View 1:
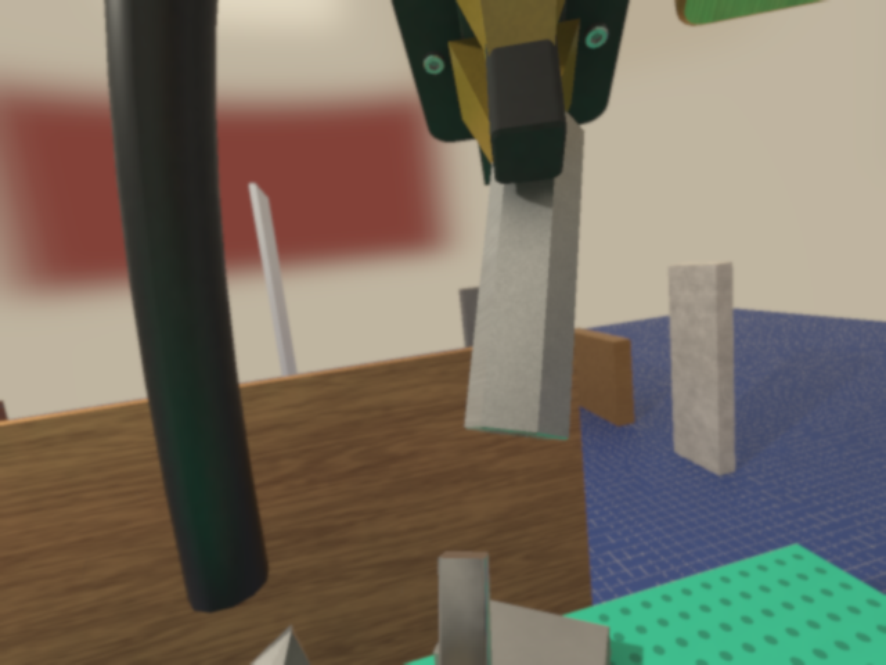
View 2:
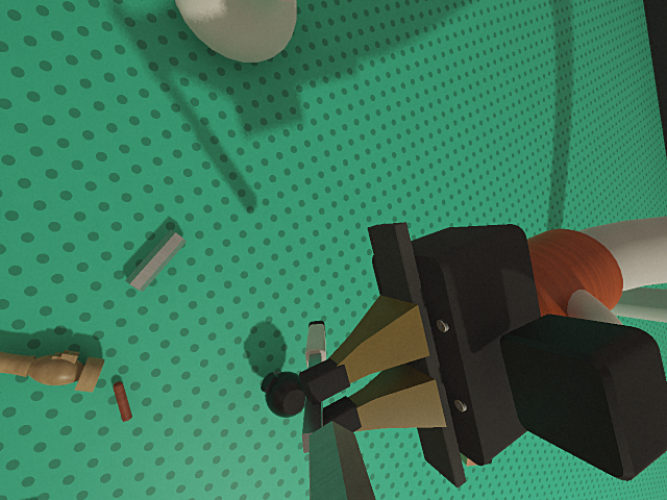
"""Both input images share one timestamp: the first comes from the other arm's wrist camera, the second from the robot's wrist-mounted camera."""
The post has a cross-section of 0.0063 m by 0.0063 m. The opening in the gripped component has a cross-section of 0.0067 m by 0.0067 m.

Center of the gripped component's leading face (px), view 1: (514, 434)
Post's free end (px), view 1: (464, 554)
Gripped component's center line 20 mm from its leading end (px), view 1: (525, 295)
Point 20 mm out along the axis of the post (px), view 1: (461, 412)
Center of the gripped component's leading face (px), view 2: (331, 447)
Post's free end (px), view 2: (312, 442)
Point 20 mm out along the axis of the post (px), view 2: (310, 491)
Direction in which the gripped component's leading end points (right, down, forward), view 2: [-0.08, 0.08, 0.99]
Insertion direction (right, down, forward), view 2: [-0.04, -0.06, 1.00]
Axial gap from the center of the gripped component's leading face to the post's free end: 16 mm
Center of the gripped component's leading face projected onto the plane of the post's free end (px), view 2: (330, 415)
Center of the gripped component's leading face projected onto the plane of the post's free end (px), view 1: (522, 563)

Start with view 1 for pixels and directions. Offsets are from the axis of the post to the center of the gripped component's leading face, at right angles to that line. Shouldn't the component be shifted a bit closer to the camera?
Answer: No

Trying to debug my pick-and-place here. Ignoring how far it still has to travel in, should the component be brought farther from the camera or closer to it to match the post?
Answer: Farther

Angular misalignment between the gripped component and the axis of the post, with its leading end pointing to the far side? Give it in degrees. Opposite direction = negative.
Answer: 4

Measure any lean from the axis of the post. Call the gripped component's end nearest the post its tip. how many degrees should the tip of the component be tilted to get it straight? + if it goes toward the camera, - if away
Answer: +4°

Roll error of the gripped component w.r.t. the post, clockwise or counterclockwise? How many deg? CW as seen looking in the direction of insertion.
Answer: 24 degrees counterclockwise

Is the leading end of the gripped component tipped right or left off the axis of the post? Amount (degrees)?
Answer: 8 degrees left

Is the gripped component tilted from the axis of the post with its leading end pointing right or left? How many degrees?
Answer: 8 degrees left
